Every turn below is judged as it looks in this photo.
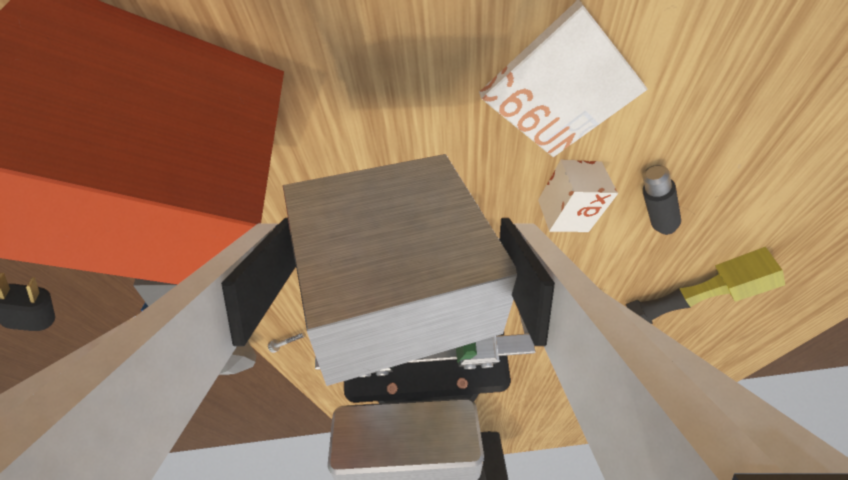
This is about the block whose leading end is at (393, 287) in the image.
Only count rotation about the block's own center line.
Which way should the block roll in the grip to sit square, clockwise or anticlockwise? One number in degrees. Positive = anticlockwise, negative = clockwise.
-17.9
